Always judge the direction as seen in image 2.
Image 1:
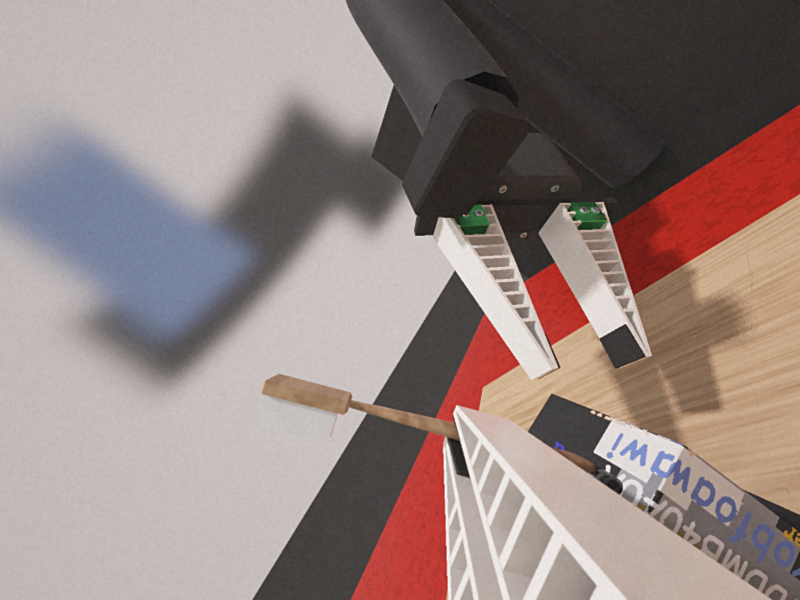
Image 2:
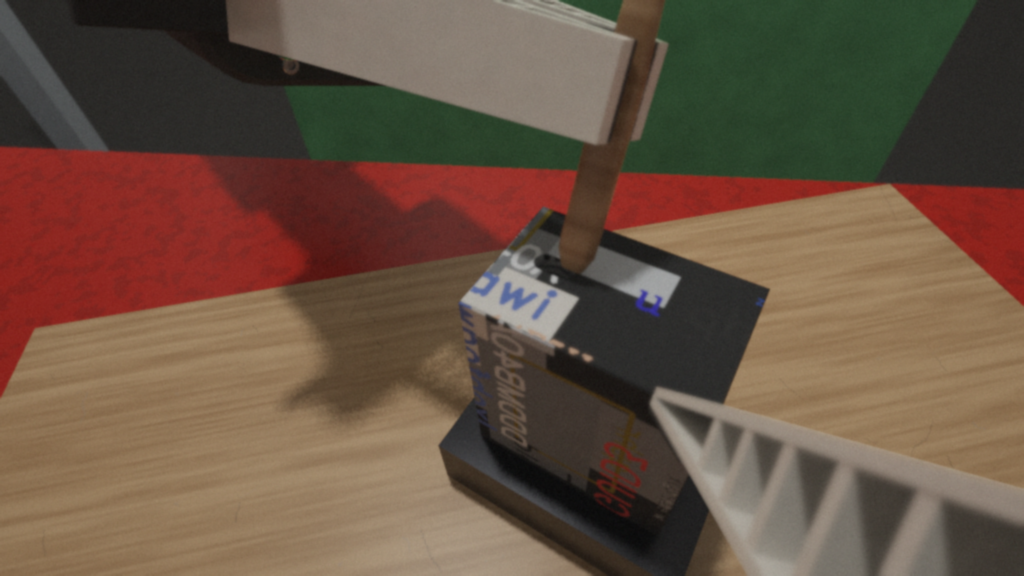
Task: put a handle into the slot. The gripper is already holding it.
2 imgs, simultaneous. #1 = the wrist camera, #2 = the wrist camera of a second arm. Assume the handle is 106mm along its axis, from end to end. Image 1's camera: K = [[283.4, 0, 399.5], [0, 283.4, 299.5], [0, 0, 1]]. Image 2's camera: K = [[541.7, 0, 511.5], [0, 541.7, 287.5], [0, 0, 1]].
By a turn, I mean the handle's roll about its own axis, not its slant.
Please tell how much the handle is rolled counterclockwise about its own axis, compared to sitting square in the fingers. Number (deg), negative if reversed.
+16
